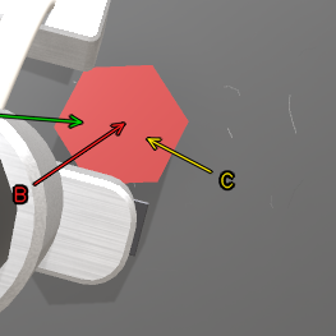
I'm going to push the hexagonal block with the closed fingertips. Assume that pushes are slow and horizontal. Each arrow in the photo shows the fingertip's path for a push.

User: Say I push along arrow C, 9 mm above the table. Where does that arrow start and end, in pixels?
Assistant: From (210, 171) to (148, 139)

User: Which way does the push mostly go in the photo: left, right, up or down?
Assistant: left

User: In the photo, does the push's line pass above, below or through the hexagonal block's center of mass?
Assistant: Through it

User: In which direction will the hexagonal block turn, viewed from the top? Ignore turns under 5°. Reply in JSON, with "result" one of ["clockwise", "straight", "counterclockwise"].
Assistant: {"result": "straight"}
